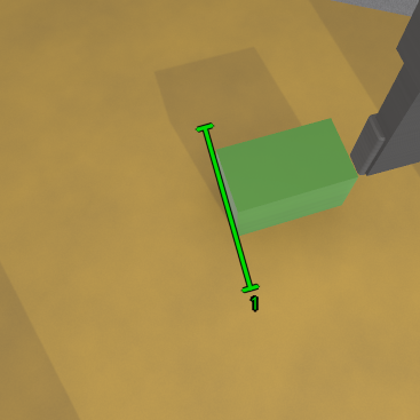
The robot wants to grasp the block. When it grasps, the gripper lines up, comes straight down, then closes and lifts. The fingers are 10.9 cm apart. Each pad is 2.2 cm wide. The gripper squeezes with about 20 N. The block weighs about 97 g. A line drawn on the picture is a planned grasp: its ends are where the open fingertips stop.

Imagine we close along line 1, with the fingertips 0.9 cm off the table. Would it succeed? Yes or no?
Yes
